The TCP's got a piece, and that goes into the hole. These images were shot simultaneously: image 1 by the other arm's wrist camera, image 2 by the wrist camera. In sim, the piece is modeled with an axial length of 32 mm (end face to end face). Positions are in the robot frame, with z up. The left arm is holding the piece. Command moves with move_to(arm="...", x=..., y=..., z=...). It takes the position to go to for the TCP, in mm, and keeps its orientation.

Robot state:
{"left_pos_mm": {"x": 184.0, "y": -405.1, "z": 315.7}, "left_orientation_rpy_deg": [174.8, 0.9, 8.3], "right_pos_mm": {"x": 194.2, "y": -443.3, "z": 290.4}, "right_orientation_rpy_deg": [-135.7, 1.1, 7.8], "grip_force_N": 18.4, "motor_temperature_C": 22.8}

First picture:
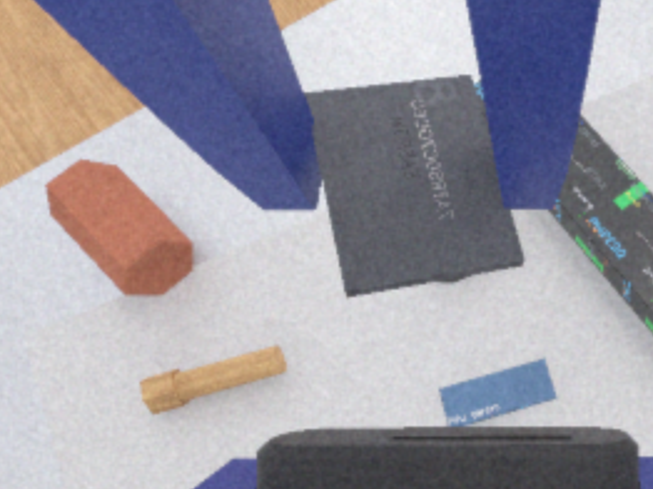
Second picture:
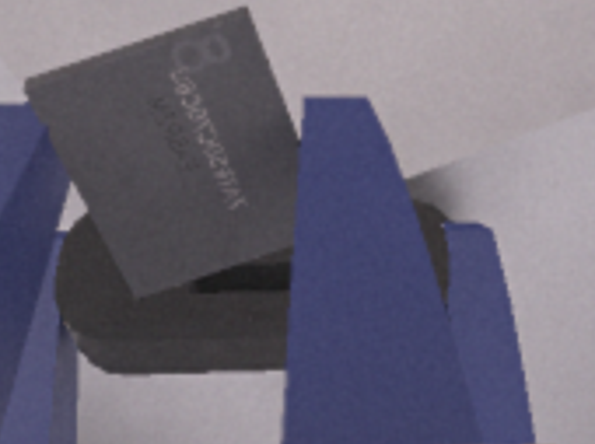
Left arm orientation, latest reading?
[174.8, 0.9, 8.3]

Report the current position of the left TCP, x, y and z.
{"x": 184.0, "y": -405.1, "z": 315.7}
